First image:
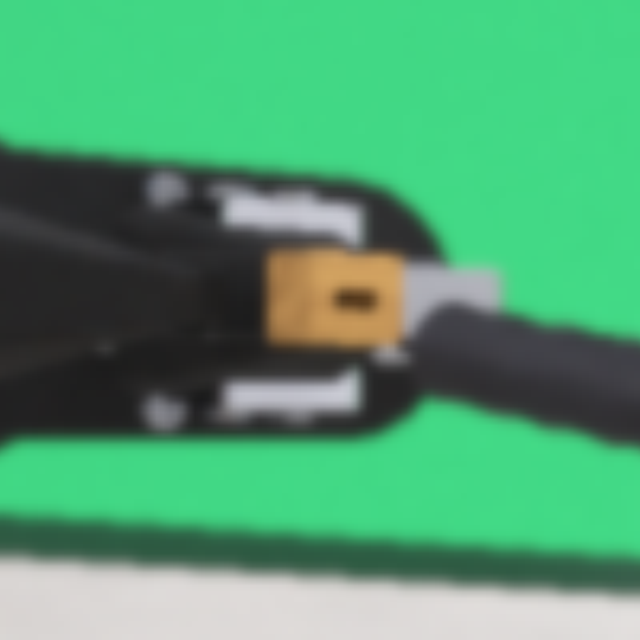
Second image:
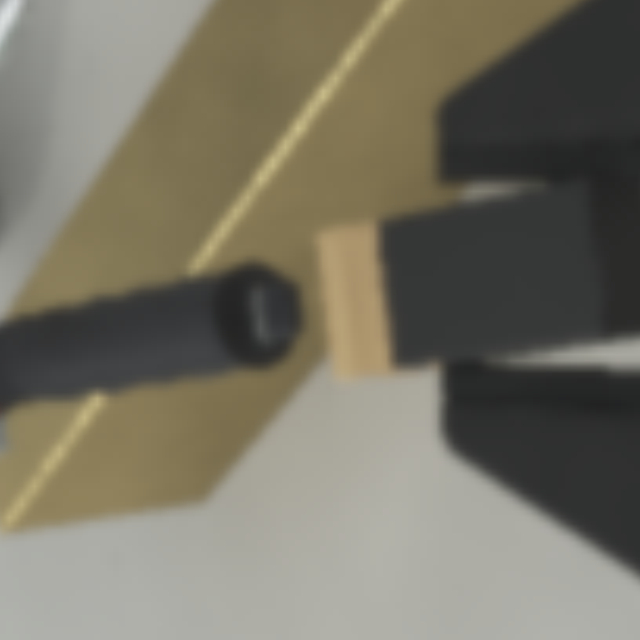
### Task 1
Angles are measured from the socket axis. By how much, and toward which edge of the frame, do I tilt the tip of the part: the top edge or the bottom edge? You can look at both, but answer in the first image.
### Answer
6° toward the bottom edge
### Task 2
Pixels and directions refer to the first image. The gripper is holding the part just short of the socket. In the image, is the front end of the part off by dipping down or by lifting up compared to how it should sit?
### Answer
up
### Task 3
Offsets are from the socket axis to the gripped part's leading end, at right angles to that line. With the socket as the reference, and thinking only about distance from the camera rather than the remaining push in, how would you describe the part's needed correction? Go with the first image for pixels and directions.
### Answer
Further from the camera
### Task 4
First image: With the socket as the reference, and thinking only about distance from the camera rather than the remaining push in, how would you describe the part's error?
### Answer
Closer to the camera than the target
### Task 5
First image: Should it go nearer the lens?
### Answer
No
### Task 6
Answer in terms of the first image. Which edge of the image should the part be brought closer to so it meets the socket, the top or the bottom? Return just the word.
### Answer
top
